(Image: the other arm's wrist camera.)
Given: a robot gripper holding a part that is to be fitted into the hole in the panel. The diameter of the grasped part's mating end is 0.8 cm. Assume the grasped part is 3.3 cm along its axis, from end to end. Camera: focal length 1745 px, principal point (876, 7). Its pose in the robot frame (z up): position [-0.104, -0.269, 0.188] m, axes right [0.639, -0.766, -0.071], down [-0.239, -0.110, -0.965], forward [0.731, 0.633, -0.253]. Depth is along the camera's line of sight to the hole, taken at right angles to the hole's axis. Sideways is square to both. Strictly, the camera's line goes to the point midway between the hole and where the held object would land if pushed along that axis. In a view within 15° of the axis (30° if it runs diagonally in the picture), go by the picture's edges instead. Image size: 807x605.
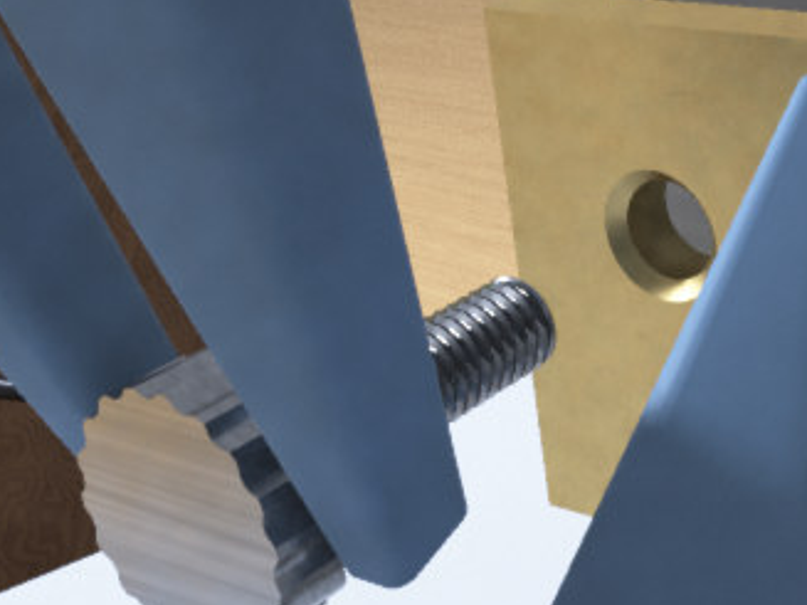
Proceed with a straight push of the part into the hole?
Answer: Yes. It's lined up and straight, so slide it straight in.
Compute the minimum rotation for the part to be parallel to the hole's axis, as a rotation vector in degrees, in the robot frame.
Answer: [0, 0, 0]
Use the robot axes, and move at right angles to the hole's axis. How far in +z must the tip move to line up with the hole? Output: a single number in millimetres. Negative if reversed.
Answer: 0.0
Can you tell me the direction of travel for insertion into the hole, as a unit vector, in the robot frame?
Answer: [0.99, 0.16, 0.00]
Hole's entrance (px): (659, 235)
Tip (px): (520, 320)
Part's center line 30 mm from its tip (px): (212, 504)
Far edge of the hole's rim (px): (626, 255)
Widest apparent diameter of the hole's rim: 107 px
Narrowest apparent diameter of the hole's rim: 78 px
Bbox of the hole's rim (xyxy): [617, 185, 703, 286]
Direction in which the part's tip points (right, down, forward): [0.51, -0.25, 0.82]
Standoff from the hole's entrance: 18.6 mm
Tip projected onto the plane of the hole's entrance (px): (662, 236)
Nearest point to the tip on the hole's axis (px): (517, 320)
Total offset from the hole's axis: 0.3 mm
